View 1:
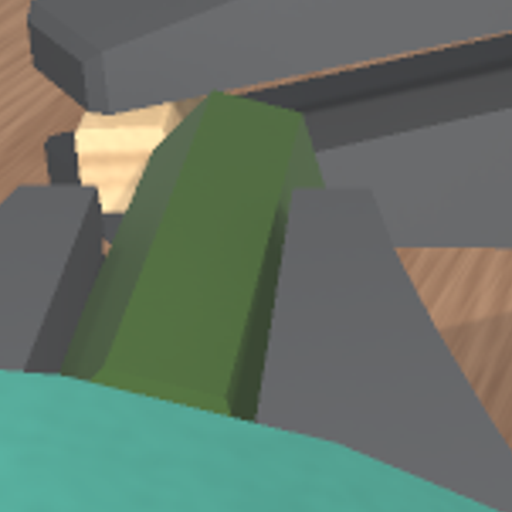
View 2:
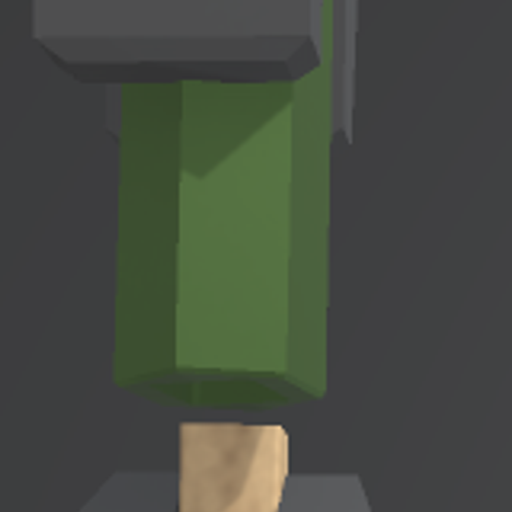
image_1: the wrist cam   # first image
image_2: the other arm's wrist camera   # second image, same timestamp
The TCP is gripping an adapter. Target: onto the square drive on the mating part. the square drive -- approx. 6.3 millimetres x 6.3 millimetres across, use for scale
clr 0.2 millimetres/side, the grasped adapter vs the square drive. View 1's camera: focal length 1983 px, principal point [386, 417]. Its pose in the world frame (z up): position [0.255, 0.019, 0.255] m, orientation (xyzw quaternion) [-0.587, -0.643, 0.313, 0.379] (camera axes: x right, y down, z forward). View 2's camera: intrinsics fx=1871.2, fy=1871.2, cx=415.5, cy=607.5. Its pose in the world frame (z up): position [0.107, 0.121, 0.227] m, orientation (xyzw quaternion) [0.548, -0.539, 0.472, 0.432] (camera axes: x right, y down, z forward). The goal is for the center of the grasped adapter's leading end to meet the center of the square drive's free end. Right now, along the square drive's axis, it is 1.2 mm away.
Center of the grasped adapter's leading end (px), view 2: [220, 392]
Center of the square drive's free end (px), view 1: [123, 169]

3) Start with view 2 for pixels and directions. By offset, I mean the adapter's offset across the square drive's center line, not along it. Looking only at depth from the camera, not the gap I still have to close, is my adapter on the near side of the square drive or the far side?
It's on the near side.

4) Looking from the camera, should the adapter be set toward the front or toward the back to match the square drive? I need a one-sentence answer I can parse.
It should be set toward the back.
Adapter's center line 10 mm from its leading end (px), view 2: [224, 230]
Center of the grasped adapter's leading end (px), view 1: [241, 171]
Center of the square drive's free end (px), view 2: [235, 431]
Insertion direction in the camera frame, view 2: [-0.02, 1.00, -0.04]
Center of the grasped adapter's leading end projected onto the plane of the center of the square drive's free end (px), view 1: [242, 165]
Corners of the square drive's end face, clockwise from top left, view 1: [74, 129], [163, 126], [172, 209], [85, 212]
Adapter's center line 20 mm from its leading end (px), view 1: [202, 292]

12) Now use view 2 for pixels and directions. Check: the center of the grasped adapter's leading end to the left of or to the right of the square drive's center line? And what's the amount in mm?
1.0 mm left

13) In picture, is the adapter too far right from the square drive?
No
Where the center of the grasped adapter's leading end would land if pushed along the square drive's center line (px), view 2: [220, 412]

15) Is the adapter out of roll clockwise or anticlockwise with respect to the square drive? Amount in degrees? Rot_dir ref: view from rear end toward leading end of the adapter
17 degrees clockwise
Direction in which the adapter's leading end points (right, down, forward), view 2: [-0.02, 1.00, -0.08]

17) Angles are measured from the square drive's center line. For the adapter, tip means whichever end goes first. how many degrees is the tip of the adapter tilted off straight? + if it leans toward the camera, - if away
+2°

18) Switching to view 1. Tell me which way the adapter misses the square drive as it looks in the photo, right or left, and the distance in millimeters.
Right, 8.0 millimeters
